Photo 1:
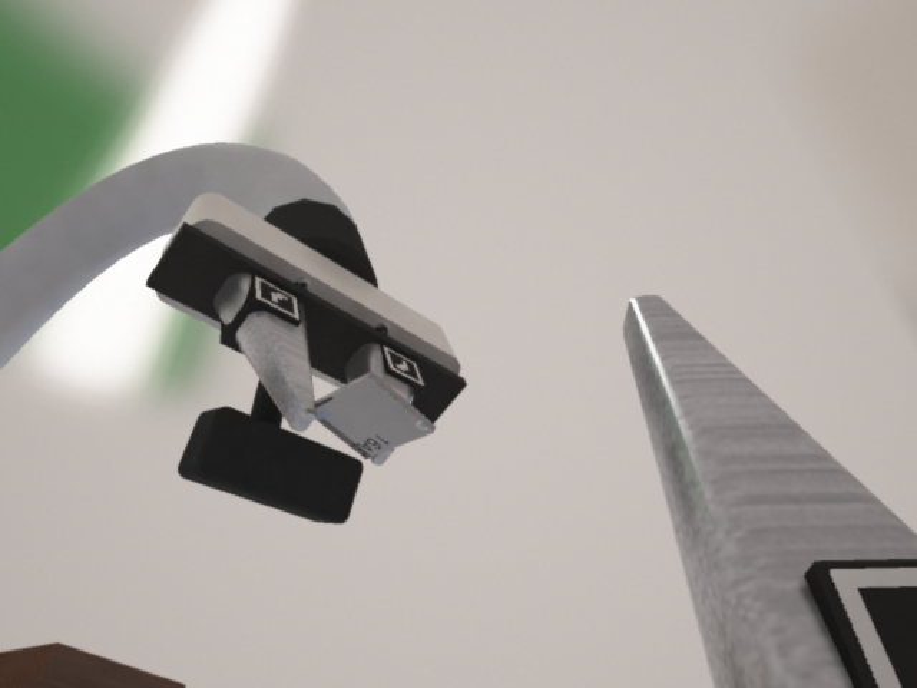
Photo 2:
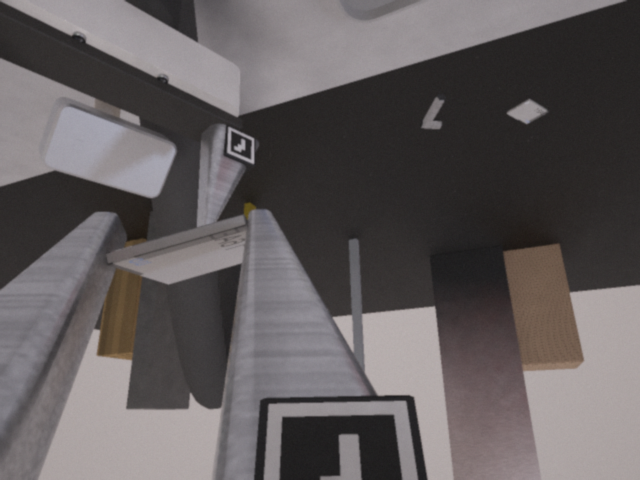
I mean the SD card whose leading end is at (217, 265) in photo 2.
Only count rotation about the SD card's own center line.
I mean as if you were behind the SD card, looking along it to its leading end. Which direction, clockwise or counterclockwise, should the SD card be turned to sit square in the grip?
clockwise

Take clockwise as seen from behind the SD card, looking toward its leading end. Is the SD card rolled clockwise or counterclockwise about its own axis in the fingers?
counterclockwise
